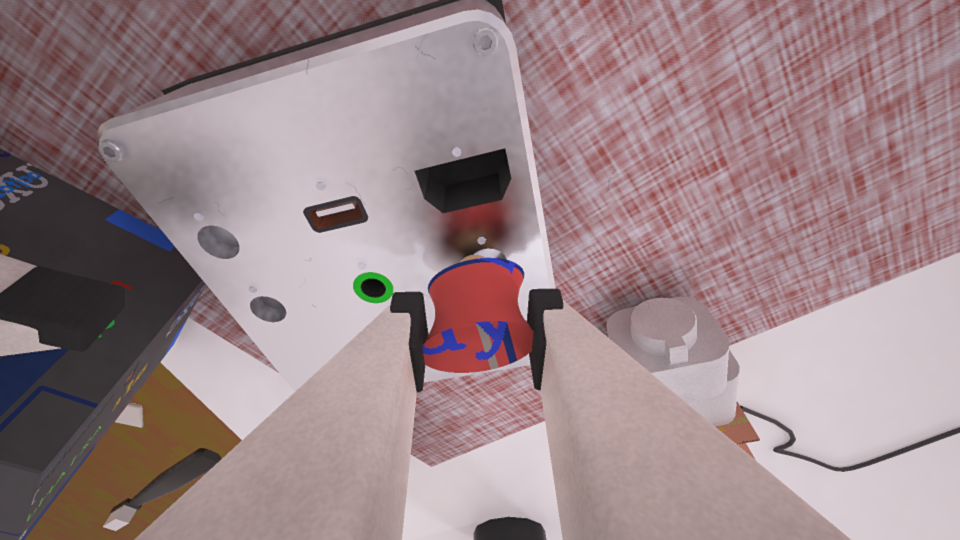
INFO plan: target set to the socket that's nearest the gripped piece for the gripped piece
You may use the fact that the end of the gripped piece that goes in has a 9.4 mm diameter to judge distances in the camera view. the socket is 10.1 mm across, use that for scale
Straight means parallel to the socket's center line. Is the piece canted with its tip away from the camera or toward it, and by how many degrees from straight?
Tip away from the camera, 2°
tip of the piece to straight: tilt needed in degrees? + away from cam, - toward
-2°
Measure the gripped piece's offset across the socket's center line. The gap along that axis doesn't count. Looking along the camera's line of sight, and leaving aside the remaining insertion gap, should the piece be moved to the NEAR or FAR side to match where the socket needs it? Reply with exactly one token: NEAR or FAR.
FAR
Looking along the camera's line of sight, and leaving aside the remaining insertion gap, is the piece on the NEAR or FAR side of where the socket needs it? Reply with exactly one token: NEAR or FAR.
NEAR
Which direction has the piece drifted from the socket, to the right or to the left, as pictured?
It has drifted to the left.
